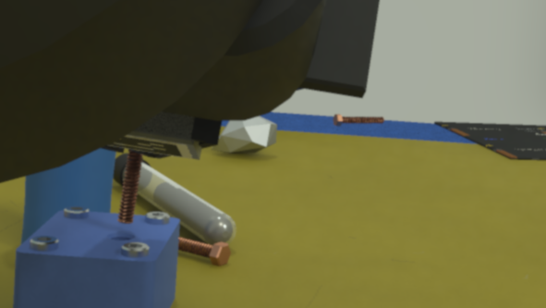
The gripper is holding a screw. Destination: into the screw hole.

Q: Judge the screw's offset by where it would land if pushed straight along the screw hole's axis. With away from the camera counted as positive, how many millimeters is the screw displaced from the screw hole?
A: 5 mm
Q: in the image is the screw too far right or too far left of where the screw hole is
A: too far right
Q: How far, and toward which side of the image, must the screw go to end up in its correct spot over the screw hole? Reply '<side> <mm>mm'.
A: left 1mm
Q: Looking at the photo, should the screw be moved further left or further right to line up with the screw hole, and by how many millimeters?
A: Further left, 1 mm
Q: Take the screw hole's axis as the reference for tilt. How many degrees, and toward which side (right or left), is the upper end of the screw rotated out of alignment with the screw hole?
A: 5° to the right
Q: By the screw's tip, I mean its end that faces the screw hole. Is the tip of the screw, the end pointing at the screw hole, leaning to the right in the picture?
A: No
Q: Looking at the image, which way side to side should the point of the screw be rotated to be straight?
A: Right
